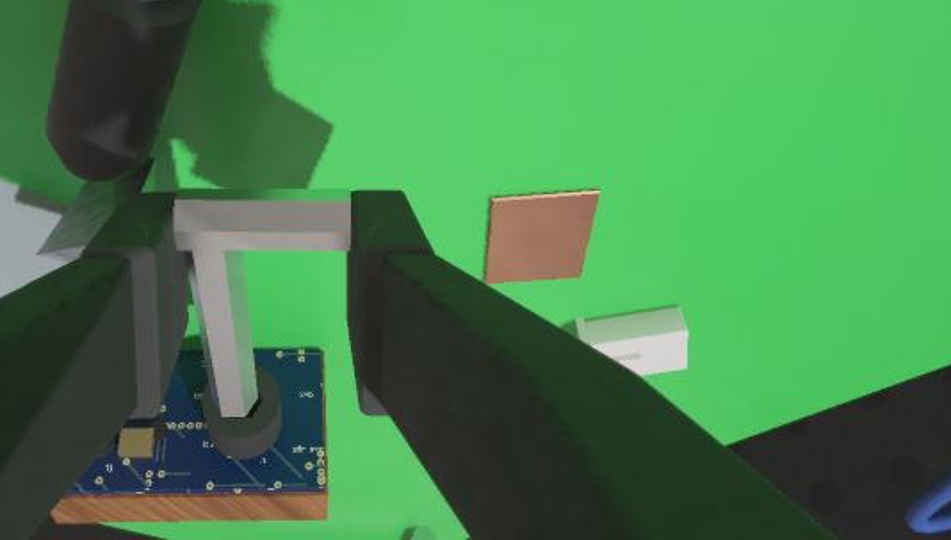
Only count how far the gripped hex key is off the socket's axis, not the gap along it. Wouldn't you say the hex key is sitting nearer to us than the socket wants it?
Yes
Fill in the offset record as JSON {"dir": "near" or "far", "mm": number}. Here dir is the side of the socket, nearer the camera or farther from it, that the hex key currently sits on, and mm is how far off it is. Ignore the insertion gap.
{"dir": "near", "mm": 10}
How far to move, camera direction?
10 mm away from the camera.
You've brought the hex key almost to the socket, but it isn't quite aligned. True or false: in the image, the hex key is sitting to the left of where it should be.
True
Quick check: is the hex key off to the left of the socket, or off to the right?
It's off to the left.
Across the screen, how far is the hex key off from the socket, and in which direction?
1 mm to the left
